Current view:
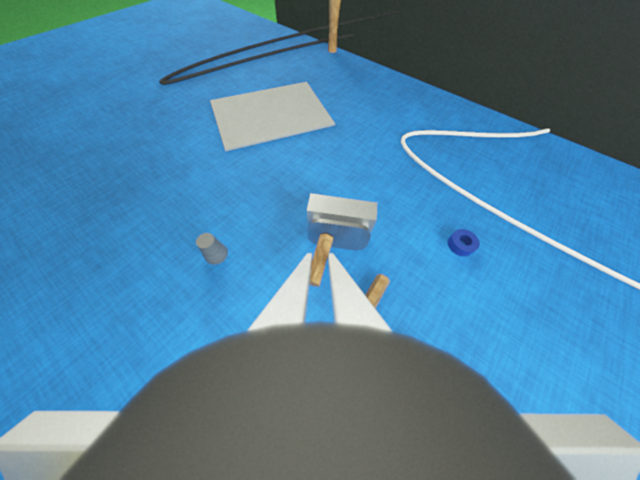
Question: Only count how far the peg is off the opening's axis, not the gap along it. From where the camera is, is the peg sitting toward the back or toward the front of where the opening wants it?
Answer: front
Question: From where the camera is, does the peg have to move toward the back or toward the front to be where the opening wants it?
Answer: back
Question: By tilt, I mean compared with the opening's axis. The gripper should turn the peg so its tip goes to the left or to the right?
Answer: So the tip goes to the left.
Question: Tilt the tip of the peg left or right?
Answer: Left
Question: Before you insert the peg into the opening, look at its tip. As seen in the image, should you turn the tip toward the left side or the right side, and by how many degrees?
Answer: The left side, 7 degrees
